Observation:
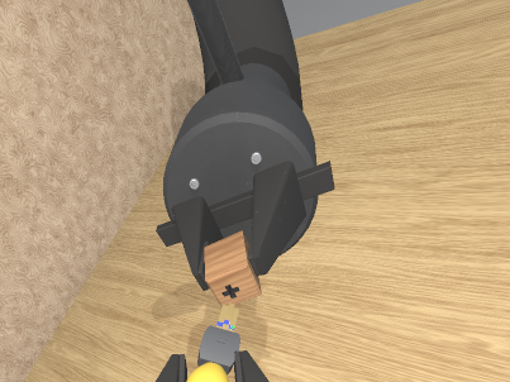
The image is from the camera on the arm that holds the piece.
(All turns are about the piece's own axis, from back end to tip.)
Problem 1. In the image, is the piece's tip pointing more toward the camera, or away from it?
away
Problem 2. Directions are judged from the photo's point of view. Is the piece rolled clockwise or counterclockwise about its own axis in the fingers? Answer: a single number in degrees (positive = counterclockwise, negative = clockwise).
-10
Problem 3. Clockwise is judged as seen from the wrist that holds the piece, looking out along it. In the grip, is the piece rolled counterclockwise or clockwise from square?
clockwise
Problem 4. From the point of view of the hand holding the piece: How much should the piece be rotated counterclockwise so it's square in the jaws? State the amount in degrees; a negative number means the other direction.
10
